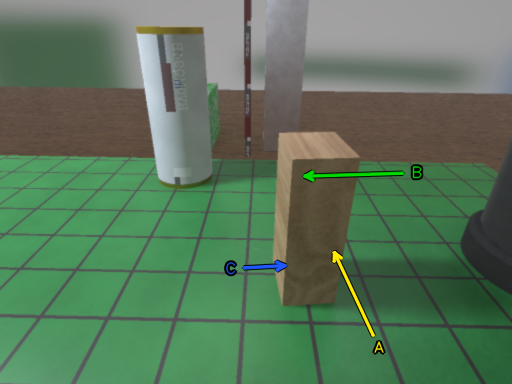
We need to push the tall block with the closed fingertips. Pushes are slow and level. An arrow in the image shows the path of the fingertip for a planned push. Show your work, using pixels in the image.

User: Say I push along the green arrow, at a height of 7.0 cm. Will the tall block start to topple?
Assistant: Center of mass: (307, 220)
Path: (402, 173) to (304, 176)
The push is 7.0 cm up, and the edge of the base is 1.5 cm past the center of mass.
Tipping takes table friction over about 0.2, and most tables have more.
Answer: Yes.
